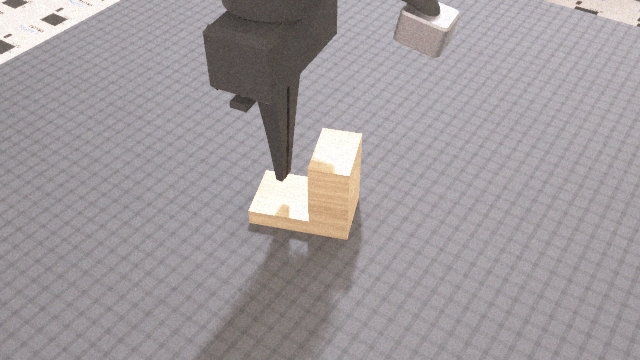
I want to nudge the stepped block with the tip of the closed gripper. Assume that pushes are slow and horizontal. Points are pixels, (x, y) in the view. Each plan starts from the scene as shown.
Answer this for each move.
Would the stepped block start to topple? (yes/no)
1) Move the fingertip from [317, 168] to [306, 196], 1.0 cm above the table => no
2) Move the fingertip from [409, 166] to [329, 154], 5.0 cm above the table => no
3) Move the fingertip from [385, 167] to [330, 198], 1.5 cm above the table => no
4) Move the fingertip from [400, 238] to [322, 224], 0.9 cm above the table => no
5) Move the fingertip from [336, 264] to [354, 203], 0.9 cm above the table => no
